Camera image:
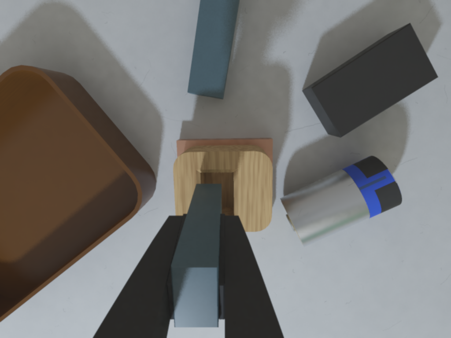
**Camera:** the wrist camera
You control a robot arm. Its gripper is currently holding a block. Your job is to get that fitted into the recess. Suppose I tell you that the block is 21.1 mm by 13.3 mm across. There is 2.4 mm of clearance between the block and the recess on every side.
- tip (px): (209, 202)
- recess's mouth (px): (217, 196)
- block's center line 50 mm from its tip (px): (202, 252)
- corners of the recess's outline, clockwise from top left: (199, 173), (233, 172), (234, 218), (201, 219)
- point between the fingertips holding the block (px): (204, 228)
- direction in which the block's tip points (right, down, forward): [0.00, -0.26, 0.96]
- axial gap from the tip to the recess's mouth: 3 mm
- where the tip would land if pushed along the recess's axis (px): (209, 200)
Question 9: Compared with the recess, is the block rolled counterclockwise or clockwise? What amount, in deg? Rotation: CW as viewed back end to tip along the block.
clockwise, 1.1°
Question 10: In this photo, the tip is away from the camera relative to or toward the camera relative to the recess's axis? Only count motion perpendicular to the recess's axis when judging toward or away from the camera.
away
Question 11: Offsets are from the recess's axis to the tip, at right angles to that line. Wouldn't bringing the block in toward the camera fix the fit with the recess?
Yes
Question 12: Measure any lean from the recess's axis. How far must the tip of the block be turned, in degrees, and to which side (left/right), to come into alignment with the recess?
3.1 degrees, right
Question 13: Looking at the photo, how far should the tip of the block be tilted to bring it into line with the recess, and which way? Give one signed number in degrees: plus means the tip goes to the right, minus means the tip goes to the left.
3.1°
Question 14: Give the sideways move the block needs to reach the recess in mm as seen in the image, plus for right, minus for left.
+3 mm
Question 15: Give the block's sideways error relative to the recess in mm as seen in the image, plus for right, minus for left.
-3 mm
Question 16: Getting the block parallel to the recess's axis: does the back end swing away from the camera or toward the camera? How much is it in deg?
toward, 3.2°
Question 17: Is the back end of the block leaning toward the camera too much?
No
